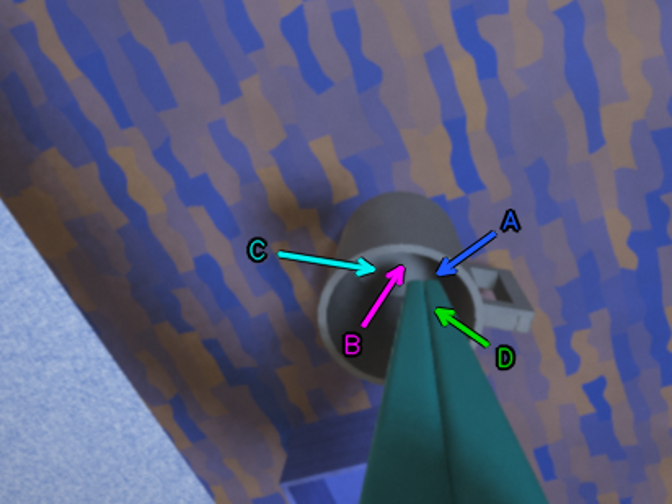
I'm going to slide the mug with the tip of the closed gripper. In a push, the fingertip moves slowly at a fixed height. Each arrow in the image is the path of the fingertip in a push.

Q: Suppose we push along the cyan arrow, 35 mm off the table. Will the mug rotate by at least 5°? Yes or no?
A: No
